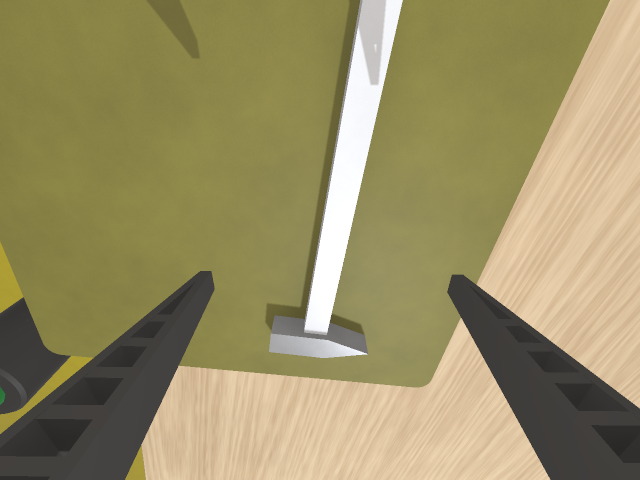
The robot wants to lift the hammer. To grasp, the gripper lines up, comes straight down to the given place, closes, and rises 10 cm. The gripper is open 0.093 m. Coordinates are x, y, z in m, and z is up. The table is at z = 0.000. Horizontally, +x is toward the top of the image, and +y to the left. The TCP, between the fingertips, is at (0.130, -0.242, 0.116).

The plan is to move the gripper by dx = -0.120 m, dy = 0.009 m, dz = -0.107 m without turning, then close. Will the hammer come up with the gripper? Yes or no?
Yes

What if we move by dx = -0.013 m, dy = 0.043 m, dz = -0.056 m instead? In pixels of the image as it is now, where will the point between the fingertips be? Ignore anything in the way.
(255, 244)

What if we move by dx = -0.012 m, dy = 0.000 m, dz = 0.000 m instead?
(331, 305)

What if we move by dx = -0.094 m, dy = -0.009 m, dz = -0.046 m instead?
(340, 354)

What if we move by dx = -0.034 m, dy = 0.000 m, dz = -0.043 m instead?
(328, 286)

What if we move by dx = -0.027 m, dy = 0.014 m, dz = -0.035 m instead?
(303, 285)

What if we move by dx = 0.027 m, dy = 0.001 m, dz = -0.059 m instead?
(326, 174)

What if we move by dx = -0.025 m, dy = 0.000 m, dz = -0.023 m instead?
(329, 296)
